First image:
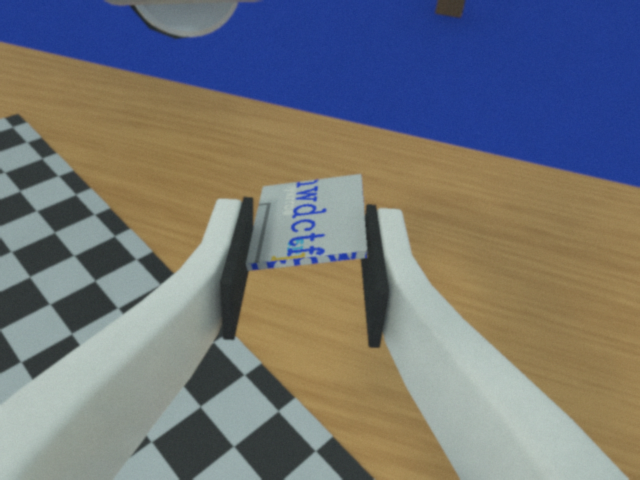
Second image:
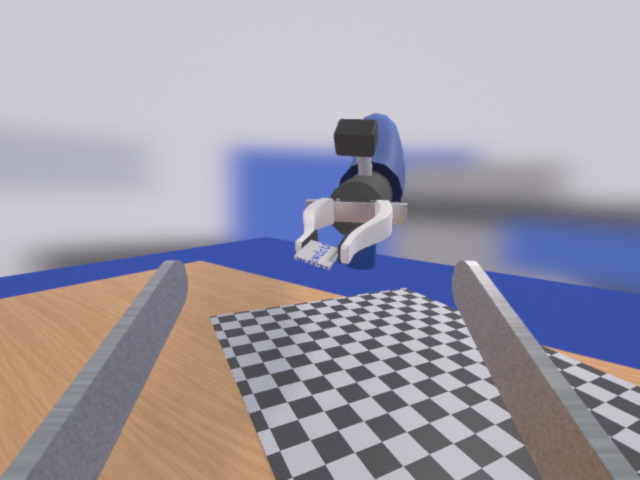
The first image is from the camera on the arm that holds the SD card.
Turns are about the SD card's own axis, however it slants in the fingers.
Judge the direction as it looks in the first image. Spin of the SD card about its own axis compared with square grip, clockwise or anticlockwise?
anticlockwise
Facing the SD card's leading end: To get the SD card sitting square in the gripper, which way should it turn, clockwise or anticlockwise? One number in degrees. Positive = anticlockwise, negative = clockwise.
12
